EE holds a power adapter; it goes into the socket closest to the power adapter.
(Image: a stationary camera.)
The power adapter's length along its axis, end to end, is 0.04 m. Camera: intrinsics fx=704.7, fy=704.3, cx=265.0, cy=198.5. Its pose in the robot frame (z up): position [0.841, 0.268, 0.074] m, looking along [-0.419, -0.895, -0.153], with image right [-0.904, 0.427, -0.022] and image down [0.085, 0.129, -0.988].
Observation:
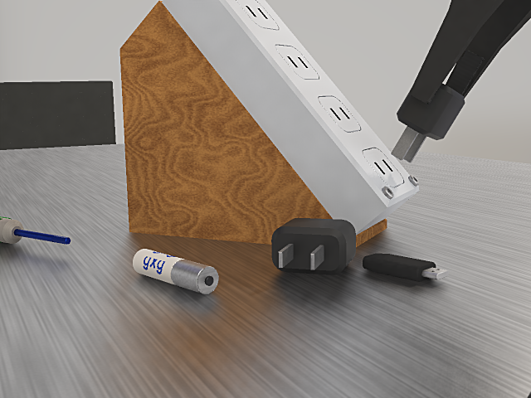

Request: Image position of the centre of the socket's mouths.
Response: (383, 166)

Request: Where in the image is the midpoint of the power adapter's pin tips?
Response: (400, 158)

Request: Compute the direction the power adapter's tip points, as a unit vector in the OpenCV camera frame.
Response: [-0.47, 0.85, 0.23]

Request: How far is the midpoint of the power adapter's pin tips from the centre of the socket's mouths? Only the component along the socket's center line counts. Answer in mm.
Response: 8 mm

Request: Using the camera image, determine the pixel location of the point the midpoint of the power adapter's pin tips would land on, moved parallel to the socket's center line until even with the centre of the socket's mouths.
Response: (388, 169)

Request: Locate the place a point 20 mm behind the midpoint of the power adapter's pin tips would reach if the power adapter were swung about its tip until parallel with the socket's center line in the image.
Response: (432, 131)

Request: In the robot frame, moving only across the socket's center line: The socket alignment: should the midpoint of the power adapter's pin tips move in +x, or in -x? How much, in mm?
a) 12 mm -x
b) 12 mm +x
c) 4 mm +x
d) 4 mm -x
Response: c

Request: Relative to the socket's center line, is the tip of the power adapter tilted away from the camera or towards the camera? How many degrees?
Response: towards, 10°

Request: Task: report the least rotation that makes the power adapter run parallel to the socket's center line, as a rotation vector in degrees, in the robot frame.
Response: [-19, -8, -6]

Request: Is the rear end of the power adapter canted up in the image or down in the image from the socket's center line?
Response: up

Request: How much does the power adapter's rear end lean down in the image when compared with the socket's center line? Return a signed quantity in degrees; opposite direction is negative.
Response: -19

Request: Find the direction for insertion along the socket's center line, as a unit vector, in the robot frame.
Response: [0.47, -0.59, -0.66]

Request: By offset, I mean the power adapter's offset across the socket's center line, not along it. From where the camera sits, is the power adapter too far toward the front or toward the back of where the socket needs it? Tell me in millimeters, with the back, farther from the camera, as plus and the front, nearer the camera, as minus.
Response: +4 mm

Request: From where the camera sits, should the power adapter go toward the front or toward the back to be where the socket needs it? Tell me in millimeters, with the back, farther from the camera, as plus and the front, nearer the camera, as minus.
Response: -4 mm

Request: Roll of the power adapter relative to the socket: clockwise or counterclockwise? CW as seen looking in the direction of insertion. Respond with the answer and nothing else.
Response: clockwise

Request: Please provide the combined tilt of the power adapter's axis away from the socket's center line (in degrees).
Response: 21°
